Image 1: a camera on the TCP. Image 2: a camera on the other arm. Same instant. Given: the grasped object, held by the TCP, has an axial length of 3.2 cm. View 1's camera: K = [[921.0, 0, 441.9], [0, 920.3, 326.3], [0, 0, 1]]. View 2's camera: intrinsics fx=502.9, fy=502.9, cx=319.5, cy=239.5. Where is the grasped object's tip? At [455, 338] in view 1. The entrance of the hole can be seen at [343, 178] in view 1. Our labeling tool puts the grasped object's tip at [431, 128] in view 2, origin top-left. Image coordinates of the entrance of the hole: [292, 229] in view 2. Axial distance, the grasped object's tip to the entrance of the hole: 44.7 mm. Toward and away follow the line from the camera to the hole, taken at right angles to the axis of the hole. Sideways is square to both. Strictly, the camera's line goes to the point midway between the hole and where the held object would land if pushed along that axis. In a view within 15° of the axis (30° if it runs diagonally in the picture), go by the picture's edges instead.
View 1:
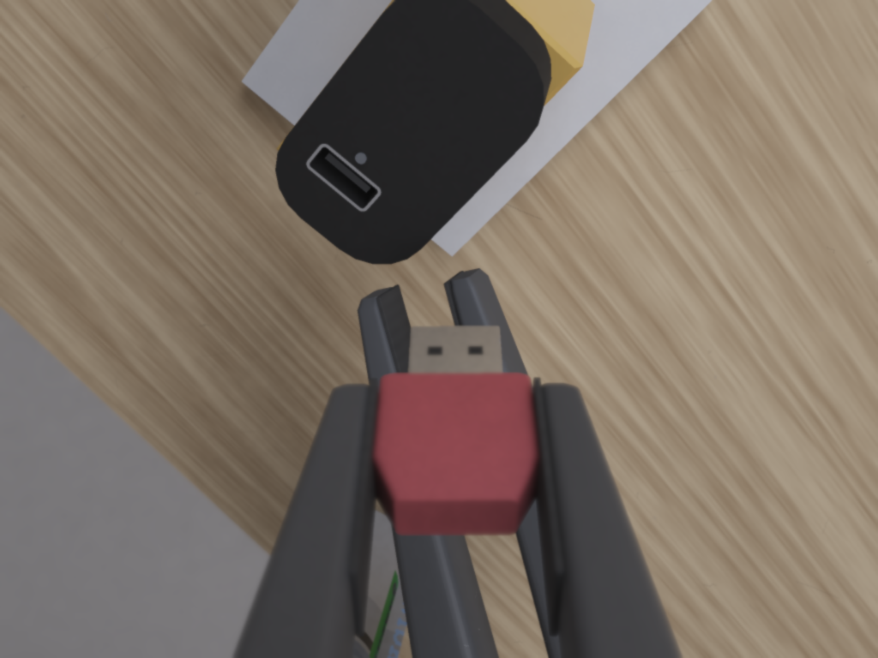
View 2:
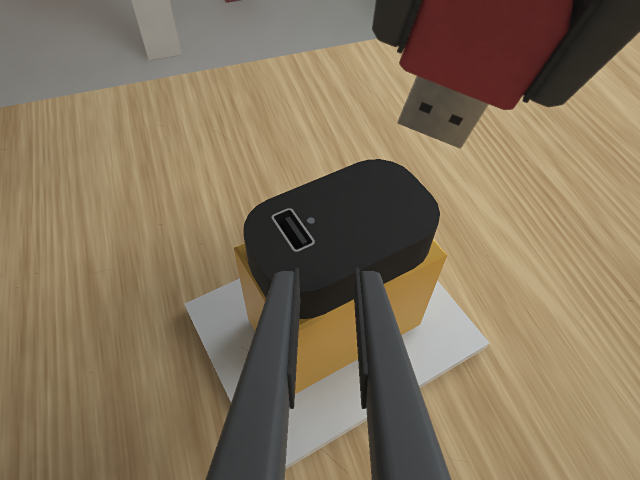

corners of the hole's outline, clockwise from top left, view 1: [324, 145], [379, 191], [362, 209], [308, 164]
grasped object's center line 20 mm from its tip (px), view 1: [455, 438]
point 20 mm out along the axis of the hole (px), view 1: [310, 227]
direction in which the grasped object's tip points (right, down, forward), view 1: [0.01, -0.59, 0.81]
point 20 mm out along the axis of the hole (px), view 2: [290, 175]
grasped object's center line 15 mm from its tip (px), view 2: [466, 60]
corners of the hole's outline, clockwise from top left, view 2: [272, 216], [290, 209], [313, 242], [295, 250]
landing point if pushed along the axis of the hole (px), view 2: [395, 267]
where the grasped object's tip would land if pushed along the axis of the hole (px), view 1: [499, 200]
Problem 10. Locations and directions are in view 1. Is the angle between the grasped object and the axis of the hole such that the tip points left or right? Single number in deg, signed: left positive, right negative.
+11
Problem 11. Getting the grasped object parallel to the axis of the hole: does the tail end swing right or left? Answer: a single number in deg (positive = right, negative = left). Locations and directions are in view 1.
-11
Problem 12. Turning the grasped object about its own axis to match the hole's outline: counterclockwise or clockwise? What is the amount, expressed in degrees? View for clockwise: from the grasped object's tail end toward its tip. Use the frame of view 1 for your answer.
40° clockwise
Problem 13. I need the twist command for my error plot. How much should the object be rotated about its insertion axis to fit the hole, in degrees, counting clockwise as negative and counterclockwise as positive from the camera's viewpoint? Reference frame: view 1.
-40°
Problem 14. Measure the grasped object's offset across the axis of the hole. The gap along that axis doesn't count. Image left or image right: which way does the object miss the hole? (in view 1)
Image right
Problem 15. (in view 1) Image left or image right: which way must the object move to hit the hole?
Image left
